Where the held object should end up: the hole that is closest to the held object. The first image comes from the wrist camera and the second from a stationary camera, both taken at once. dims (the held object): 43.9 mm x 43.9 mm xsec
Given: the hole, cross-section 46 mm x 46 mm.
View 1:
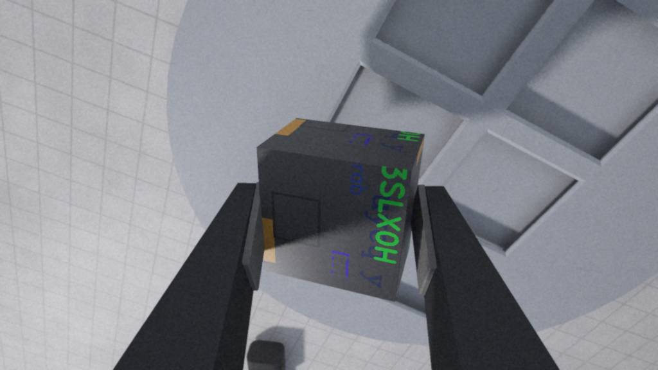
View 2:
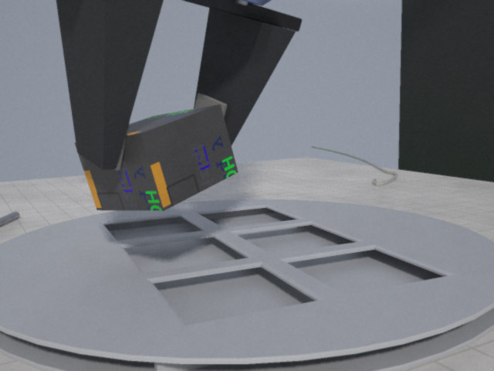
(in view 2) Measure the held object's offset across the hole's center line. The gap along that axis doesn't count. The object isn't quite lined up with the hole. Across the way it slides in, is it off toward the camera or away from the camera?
toward
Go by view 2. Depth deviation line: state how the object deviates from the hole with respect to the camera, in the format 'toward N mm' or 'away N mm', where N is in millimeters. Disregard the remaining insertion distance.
toward 9.2 mm
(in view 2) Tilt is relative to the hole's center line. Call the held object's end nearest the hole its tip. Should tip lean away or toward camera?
toward
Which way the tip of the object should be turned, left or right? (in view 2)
It should be turned to the left.
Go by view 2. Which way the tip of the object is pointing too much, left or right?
It points too much to the right.
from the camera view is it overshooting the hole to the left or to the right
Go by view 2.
to the left
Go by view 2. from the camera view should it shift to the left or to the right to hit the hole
to the right
